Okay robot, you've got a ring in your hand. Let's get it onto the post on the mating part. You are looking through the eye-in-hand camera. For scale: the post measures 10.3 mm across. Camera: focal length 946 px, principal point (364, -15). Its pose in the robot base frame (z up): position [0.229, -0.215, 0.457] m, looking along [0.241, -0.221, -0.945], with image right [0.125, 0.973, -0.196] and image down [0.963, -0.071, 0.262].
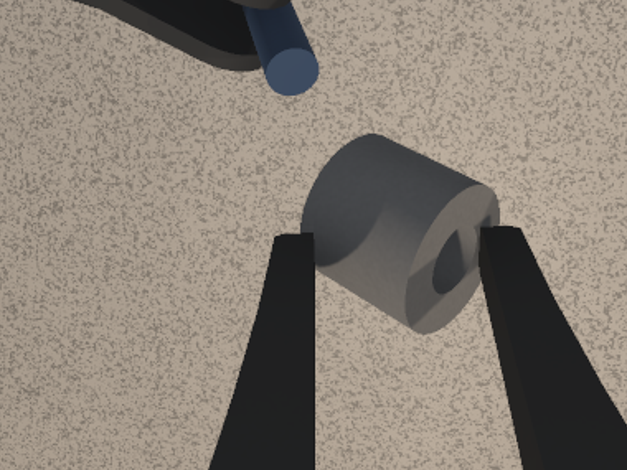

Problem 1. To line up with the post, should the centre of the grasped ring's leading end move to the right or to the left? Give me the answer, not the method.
left
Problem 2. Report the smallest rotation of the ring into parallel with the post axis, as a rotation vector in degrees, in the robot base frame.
[33, -5, -6]
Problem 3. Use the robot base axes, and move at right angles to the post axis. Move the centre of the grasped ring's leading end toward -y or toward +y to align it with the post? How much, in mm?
1.4 mm -y
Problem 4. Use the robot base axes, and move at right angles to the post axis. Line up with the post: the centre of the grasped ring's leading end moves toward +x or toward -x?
-x
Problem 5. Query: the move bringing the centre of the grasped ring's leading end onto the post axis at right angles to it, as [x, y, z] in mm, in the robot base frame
[-4.0, -1.4, 1.6]
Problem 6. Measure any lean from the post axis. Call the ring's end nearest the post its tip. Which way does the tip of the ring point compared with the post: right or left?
Left
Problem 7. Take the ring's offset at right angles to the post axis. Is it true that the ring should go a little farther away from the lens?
No
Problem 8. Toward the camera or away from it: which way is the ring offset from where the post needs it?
Away
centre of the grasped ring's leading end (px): (350, 201)
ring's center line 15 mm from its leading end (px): (424, 242)
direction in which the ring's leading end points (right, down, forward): [-0.75, -0.27, 0.60]
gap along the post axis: 35.9 mm
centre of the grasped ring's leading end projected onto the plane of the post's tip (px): (305, 88)
